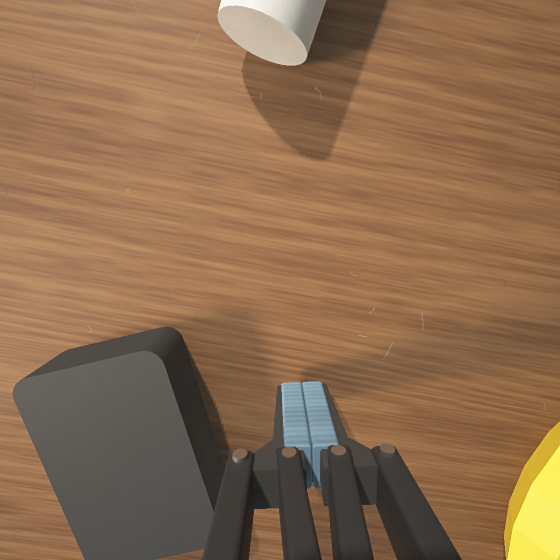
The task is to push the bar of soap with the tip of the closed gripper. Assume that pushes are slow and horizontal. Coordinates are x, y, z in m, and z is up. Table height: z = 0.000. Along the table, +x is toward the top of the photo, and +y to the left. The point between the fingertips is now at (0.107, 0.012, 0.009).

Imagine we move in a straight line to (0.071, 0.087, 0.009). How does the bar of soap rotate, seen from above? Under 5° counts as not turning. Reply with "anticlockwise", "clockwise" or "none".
clockwise
